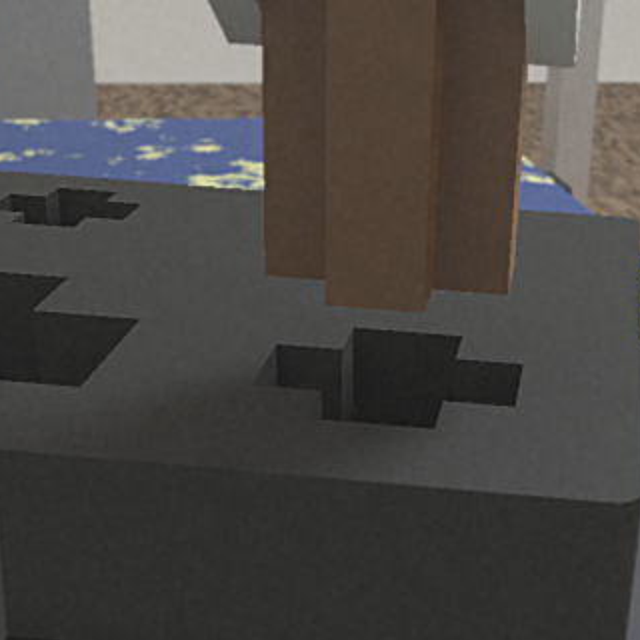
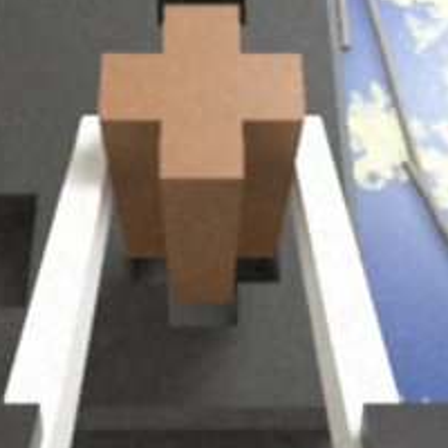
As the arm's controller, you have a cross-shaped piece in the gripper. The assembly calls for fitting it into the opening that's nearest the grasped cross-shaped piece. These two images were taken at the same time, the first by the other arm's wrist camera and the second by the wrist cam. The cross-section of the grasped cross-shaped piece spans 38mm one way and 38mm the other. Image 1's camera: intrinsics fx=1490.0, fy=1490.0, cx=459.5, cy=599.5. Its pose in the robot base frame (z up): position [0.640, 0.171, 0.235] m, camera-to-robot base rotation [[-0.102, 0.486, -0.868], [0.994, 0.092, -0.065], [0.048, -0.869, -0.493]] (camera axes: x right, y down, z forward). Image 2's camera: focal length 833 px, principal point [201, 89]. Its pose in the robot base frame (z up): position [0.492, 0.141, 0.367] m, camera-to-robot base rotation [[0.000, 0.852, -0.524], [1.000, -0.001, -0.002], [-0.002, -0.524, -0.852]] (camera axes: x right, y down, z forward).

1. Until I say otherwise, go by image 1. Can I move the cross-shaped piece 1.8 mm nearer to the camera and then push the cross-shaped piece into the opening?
No. That move goes the wrong way. Shift the cross-shaped piece 1.8 mm further from the camera. Then slide it straight in.
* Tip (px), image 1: [392, 271]
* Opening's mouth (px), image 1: [391, 374]
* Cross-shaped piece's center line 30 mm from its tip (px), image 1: [397, 74]
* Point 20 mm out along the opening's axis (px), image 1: [394, 256]
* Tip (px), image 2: [201, 230]
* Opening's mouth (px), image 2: [201, 248]
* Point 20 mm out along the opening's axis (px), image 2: [201, 220]
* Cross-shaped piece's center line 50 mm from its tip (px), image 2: [201, 139]
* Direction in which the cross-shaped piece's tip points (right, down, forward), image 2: [0.00, 0.52, 0.85]
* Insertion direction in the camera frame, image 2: [0.00, 0.52, 0.85]
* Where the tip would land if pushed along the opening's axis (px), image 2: [201, 255]
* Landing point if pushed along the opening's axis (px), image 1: [389, 378]
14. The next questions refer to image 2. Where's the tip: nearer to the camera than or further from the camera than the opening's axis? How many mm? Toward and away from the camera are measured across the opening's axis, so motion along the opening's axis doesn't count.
Nearer, 1.8 mm
